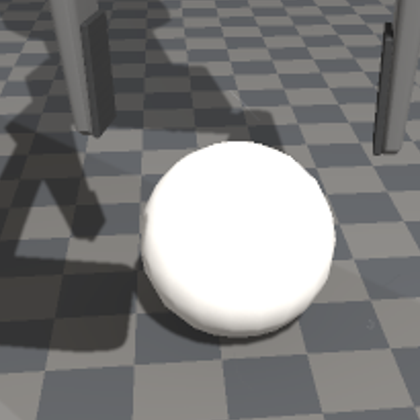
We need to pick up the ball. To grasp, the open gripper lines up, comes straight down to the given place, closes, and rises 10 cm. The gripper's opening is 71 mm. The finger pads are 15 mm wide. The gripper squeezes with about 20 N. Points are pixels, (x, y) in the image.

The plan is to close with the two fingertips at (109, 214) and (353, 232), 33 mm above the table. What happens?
It's held firmly, and lifts cleanly.
